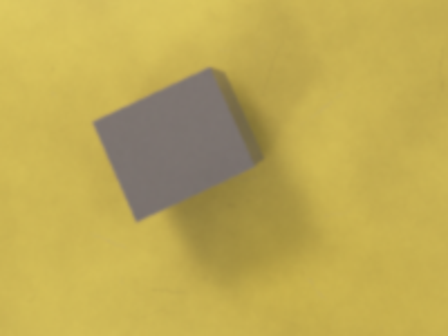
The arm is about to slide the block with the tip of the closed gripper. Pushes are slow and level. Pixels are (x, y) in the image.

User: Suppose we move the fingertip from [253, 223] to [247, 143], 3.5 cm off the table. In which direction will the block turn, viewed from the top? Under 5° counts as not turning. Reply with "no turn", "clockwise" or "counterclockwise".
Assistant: counterclockwise
